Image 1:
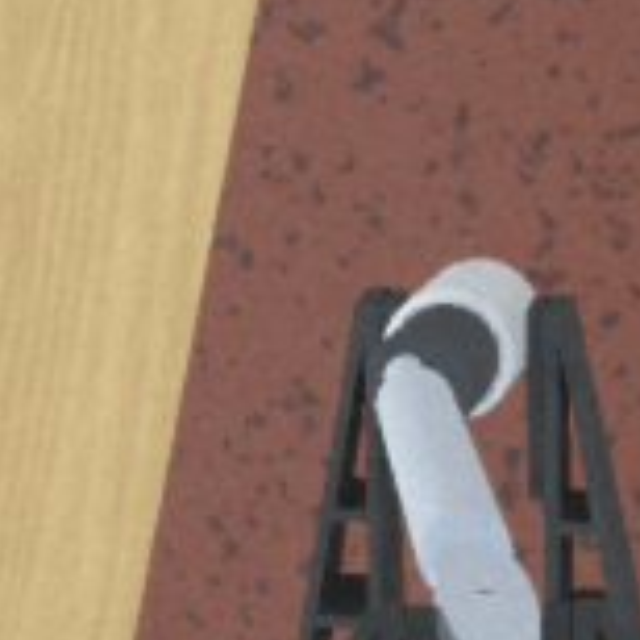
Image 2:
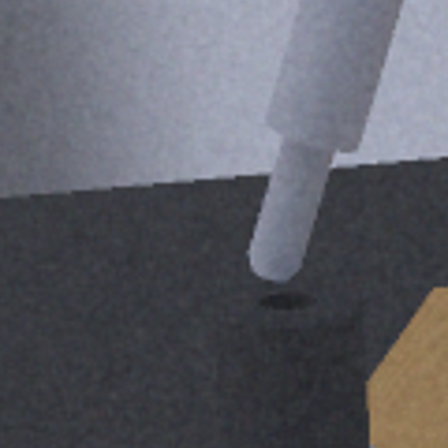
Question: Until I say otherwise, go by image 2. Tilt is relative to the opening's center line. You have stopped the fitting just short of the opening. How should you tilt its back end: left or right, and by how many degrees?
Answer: Left, 18°

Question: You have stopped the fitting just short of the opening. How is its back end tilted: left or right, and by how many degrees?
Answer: Right, 18°

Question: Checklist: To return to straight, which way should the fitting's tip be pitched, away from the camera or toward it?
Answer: The tip should be pitched 4° toward the camera.

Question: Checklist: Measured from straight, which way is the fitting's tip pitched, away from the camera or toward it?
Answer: The tip is pitched 4° away from the camera.

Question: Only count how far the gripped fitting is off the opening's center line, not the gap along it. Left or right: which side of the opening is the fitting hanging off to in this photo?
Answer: left

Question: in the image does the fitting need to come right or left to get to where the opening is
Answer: right

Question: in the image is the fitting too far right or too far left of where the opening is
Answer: too far left

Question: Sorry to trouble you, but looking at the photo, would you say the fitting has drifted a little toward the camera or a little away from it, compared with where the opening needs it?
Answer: away

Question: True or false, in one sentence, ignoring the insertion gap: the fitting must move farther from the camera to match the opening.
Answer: False, it must not move farther from the camera.
